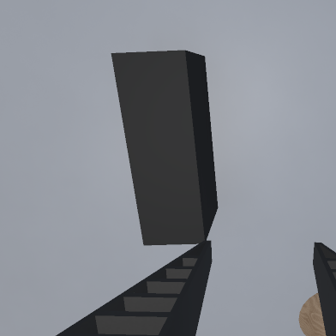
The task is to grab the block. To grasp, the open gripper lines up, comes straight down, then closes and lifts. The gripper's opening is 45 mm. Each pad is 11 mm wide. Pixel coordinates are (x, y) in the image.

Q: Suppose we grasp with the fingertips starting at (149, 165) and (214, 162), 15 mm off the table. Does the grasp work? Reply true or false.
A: true
